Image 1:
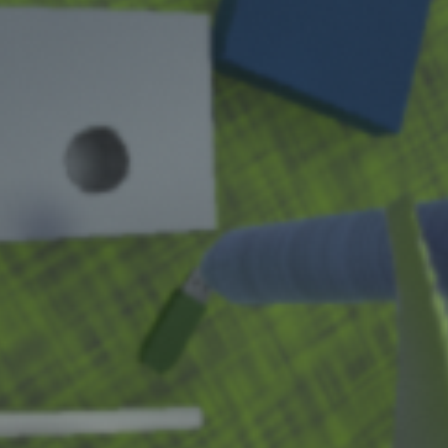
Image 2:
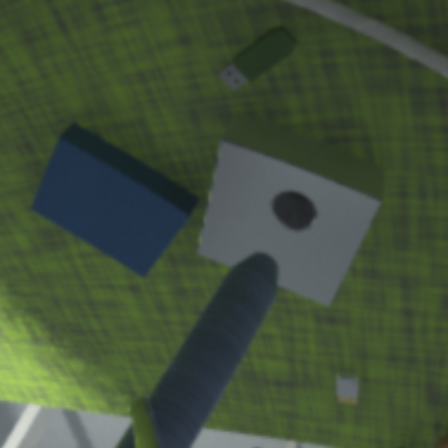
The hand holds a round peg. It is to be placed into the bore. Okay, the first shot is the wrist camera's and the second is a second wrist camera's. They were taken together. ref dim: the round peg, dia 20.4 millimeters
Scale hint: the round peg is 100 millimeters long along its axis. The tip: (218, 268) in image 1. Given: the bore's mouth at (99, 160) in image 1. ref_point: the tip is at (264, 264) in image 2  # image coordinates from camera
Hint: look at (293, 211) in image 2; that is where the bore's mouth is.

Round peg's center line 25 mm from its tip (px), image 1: (270, 264)
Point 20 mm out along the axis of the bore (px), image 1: (117, 158)
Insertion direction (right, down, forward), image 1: [-0.46, -0.05, 0.89]
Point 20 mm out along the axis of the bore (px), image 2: (286, 232)
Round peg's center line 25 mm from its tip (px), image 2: (238, 307)
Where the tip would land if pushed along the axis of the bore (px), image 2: (300, 156)
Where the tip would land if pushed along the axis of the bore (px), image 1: (117, 253)
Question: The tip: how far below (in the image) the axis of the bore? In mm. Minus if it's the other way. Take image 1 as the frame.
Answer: +34
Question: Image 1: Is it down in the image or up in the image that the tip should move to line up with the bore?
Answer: Up
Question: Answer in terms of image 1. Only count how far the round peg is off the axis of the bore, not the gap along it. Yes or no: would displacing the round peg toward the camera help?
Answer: Yes
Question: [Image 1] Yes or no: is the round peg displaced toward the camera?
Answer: No
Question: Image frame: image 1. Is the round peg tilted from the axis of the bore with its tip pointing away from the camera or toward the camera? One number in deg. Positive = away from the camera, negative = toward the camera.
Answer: -7
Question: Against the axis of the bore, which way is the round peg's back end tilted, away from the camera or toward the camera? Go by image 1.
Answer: Away
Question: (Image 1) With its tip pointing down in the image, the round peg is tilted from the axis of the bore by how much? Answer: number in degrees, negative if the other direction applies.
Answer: +6
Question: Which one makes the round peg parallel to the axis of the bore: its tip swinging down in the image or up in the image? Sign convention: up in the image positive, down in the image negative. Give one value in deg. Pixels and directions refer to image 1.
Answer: +6
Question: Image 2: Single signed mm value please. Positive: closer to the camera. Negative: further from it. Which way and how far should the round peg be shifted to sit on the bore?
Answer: -34
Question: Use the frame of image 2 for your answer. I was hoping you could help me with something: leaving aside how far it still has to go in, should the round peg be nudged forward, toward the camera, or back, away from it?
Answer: back
